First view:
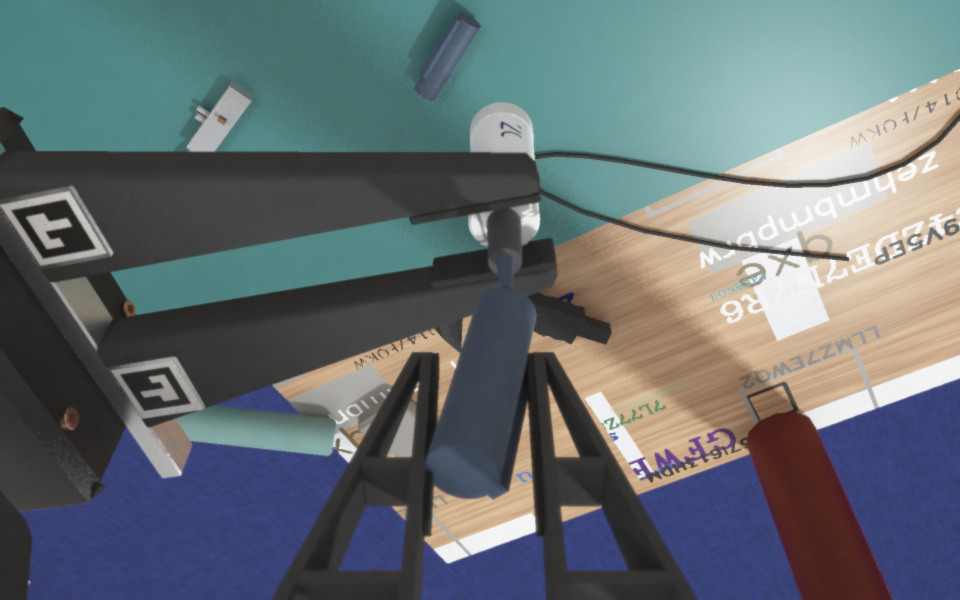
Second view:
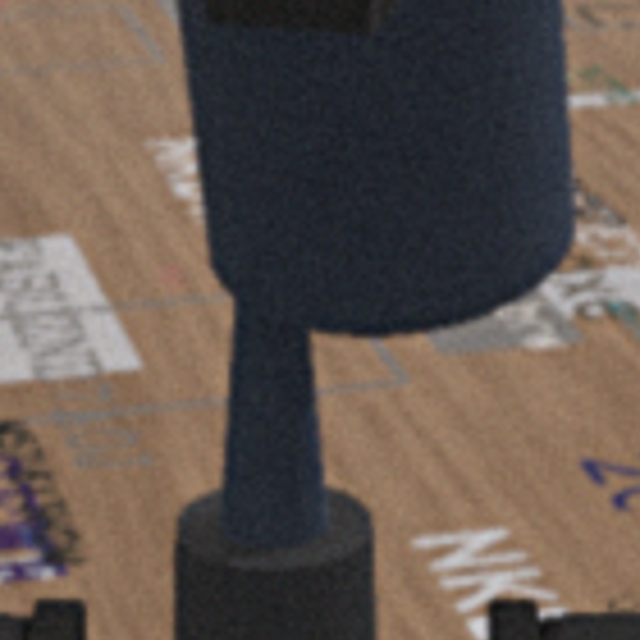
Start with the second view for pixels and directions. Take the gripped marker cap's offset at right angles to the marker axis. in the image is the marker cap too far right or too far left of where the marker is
too far right
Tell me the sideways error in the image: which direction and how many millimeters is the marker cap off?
Right, 3.9 mm
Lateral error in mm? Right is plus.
3.9 mm
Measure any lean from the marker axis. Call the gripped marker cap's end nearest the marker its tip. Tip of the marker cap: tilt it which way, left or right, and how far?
4.7° to the left
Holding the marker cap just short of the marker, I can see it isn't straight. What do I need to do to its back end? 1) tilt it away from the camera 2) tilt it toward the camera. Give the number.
1
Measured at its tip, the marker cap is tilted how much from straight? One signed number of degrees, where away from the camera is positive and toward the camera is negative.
+9.4°
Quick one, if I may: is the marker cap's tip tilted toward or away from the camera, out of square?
Away
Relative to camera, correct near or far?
Far
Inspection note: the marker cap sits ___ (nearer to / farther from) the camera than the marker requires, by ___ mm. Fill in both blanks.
Nearer to, 0.9 mm
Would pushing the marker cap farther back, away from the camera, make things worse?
No
